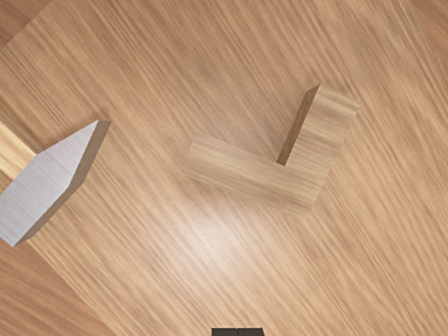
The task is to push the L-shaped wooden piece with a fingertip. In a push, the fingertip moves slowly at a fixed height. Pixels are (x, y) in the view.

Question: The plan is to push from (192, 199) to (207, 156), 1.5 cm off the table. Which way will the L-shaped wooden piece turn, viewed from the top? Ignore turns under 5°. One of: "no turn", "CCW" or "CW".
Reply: CW
